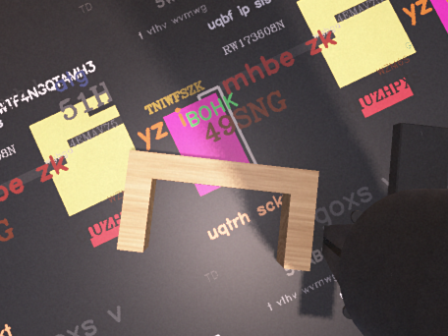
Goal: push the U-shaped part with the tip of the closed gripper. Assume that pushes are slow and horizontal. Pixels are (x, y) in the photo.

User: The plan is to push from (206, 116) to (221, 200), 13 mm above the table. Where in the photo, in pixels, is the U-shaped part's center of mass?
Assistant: (219, 194)

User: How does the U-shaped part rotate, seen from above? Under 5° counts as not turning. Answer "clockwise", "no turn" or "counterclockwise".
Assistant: no turn
